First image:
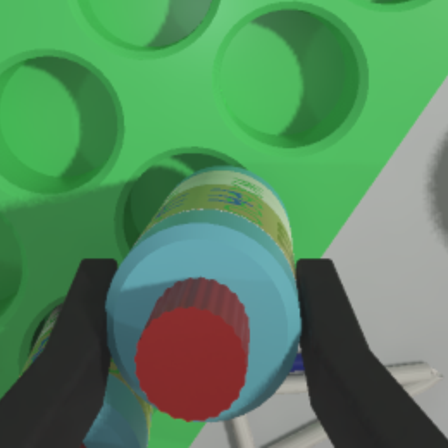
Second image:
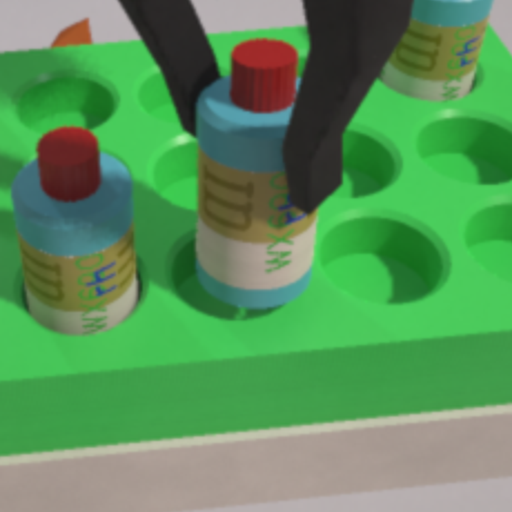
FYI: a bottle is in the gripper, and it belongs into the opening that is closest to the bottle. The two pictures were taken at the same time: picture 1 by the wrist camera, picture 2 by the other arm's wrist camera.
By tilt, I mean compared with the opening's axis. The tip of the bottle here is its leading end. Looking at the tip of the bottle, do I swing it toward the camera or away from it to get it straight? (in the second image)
Away
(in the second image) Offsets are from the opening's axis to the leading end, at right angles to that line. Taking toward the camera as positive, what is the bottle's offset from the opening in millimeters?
5 mm
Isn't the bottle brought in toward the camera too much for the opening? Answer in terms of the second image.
Yes
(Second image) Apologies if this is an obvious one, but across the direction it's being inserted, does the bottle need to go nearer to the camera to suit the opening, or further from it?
further
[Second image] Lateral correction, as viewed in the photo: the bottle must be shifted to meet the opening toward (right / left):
Left
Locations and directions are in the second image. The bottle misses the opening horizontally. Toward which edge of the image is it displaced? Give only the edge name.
right
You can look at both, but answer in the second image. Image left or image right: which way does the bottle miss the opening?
Image right
